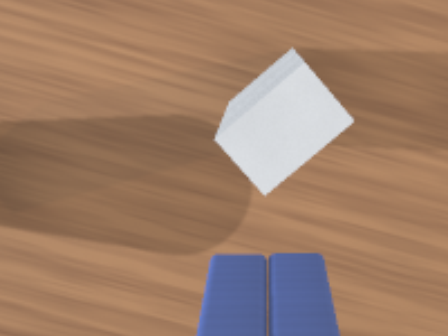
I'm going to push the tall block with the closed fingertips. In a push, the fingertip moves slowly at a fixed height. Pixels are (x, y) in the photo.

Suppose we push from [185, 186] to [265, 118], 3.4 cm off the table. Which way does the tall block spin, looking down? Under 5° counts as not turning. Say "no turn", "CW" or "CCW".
no turn
